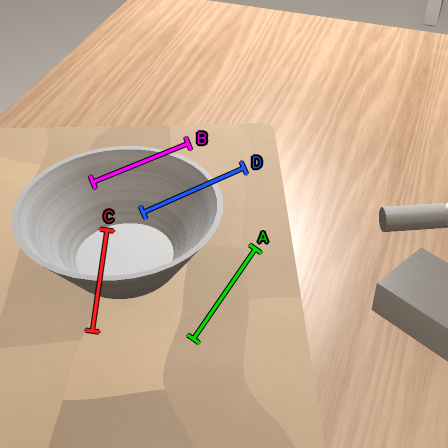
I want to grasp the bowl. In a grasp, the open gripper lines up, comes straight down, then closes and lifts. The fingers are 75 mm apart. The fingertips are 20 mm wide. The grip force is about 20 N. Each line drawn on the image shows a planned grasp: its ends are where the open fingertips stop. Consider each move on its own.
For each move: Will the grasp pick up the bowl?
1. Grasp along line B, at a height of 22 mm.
No.
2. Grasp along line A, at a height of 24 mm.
No.
